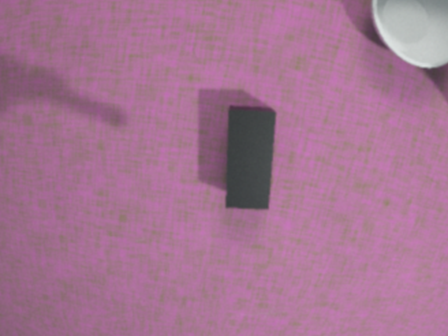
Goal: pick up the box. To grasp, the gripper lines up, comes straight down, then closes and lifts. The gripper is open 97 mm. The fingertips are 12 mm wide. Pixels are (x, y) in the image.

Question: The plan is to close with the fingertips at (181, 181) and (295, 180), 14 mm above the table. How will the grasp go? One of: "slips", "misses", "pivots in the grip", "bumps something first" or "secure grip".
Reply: secure grip
